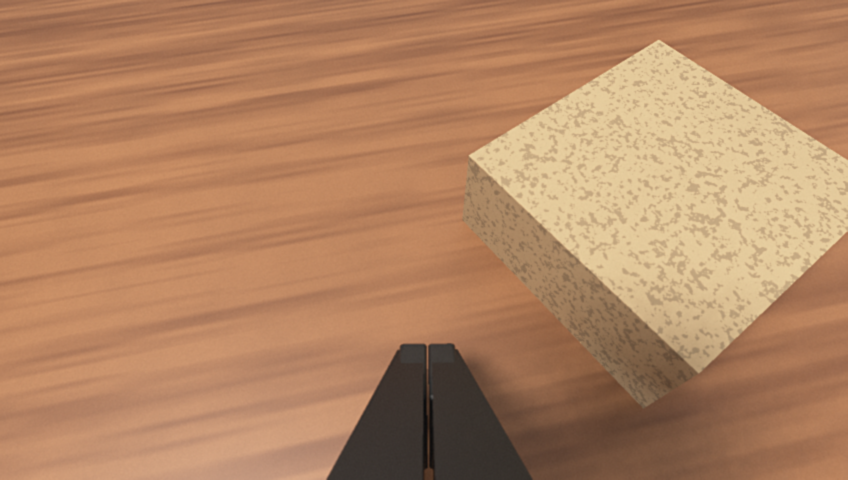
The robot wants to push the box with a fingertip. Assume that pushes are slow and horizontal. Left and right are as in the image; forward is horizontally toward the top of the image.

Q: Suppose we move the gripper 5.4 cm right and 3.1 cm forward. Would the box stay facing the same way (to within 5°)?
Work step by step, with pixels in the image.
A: The push goes from [427, 377] to [626, 262].
In the image, it goes mostly right.
The center of mass is at [651, 206].
The push's line passes below the center of mass.
Pushing right, below the center of mass, turns it counterclockwise.
Answer: No

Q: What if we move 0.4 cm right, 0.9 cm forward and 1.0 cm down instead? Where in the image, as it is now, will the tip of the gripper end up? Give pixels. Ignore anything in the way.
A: [441, 354]

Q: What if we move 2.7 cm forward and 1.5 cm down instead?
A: [427, 300]

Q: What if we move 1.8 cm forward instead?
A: [427, 307]

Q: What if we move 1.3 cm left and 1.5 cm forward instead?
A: [375, 318]
